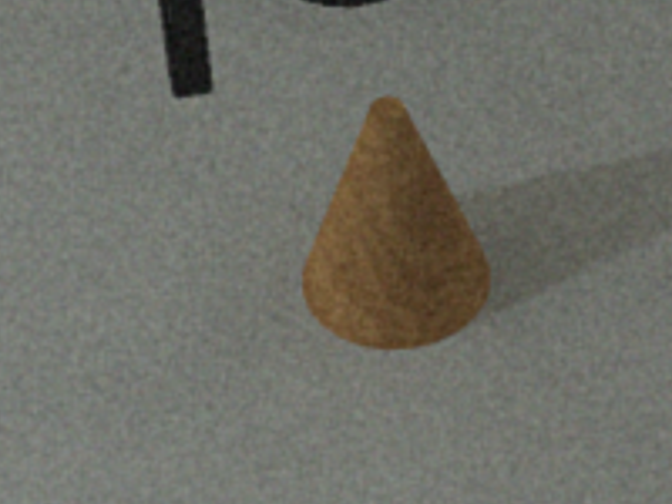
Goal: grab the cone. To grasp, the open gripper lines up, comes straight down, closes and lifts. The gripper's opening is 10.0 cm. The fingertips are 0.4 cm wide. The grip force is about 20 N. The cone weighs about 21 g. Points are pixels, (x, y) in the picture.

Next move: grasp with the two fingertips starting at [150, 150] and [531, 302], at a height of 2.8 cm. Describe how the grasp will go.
A finger catches its edge, and pushes it aside.
